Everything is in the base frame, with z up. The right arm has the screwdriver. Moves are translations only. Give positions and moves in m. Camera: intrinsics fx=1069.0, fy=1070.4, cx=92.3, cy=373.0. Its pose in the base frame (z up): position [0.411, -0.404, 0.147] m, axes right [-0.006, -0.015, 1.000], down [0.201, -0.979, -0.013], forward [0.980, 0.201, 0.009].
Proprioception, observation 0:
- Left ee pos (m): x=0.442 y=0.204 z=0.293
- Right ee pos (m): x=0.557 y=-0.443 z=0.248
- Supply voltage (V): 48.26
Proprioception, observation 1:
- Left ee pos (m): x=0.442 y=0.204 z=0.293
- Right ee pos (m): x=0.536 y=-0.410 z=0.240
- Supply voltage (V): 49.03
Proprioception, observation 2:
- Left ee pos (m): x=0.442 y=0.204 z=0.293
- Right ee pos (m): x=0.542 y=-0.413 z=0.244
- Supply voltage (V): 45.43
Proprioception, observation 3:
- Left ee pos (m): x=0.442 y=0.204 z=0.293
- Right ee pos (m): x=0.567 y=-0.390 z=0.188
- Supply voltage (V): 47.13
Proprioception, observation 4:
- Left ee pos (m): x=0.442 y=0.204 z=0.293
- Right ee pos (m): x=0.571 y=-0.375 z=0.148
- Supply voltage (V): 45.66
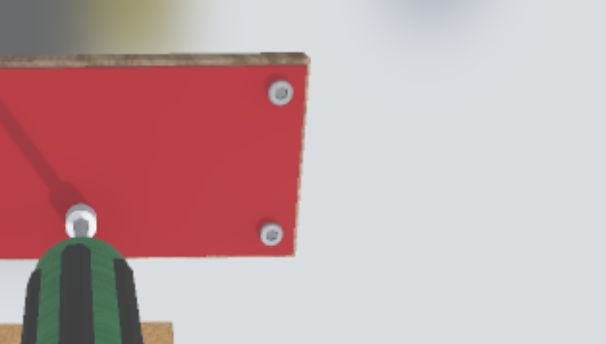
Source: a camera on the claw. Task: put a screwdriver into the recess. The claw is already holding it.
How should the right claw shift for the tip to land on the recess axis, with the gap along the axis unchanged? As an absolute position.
x=0.571 y=-0.375 z=0.148
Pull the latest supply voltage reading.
45.66 V
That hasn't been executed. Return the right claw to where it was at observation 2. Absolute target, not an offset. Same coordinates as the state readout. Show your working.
Now at x=0.571 y=-0.375 z=0.148
Move by x=-0.029 y=-0.038 z=0.096
x: 0.571 - 0.029 = 0.542
y: -0.375 - 0.038 = -0.413
z: 0.148 + 0.096 = 0.244
Final answer: x=0.542 y=-0.413 z=0.244
